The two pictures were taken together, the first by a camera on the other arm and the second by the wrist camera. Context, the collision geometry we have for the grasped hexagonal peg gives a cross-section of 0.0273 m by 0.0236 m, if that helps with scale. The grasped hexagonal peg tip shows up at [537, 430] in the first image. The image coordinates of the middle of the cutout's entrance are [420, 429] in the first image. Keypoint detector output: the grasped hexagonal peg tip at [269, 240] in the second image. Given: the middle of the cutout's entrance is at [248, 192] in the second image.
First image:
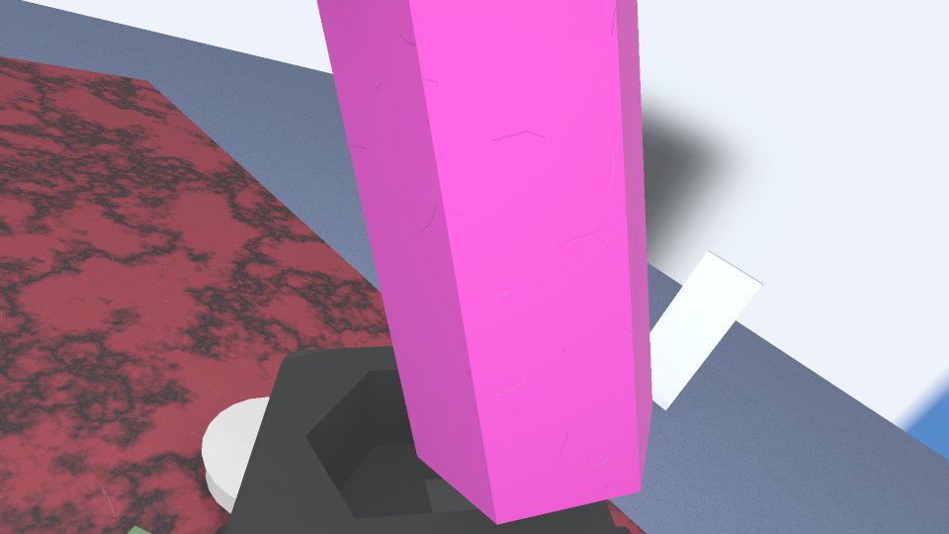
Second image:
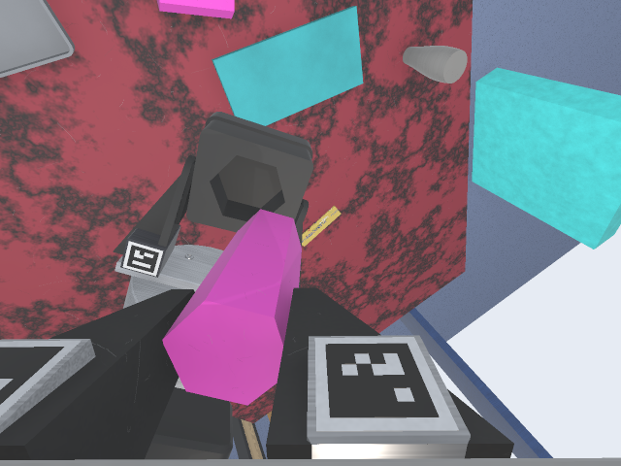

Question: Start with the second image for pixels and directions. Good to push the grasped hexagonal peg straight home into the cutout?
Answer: Not yet. Swing the grasped hexagonal peg's back end 7° right and 10° away from the camera, pivoting on its tip. Roll it 2° clockwise, as seen from its back end. Move the grasped hexagonal peg 10.7 mm left and 15.0 mm toward the camera. Then guide it straight in.
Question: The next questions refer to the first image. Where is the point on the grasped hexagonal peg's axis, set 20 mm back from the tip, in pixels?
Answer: [516, 264]
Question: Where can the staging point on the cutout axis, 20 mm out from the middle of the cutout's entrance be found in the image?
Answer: [417, 308]
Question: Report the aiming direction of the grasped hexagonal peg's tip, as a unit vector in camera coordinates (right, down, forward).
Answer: [0.14, 0.93, 0.34]
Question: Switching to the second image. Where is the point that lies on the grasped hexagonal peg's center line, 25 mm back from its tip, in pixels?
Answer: [260, 267]
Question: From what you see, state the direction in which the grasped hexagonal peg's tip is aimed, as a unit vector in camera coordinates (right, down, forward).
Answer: [0.01, -0.33, 0.94]
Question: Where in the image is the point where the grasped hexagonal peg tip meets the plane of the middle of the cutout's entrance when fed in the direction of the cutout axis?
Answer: [270, 226]
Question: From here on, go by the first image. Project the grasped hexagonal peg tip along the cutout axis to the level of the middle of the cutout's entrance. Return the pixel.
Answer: [529, 501]
